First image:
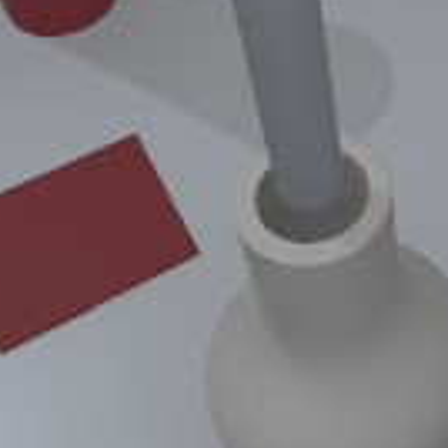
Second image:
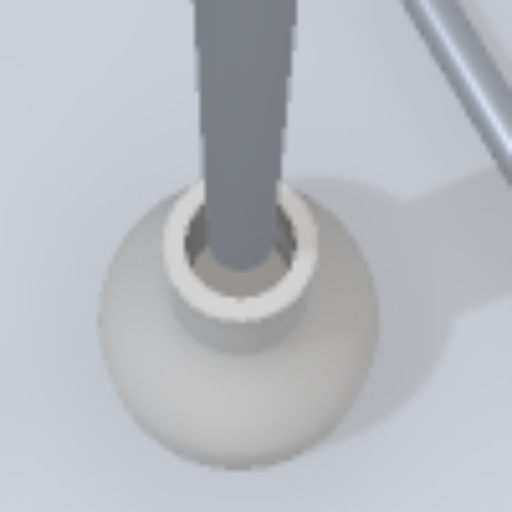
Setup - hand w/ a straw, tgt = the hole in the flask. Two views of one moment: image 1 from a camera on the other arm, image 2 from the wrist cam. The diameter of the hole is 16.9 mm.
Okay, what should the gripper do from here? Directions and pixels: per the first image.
It's lined up and straight, so push it straight in.

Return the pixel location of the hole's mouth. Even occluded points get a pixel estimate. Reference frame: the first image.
[312, 193]

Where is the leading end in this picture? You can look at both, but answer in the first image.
[310, 181]

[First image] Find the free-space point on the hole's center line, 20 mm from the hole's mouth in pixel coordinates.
[297, 112]

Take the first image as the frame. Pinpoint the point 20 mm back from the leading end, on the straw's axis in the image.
[294, 97]

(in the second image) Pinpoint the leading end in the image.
[240, 238]

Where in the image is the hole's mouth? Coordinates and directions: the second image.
[240, 243]

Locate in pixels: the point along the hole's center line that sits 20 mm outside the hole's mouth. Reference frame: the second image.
[241, 211]

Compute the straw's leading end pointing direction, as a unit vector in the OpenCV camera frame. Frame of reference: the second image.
[-0.02, 0.31, 0.95]

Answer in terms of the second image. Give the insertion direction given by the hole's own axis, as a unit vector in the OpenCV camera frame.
[-0.02, 0.31, 0.95]

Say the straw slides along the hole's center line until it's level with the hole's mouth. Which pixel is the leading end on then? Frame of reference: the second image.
[240, 243]

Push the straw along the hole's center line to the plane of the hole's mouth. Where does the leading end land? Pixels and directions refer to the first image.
[312, 193]
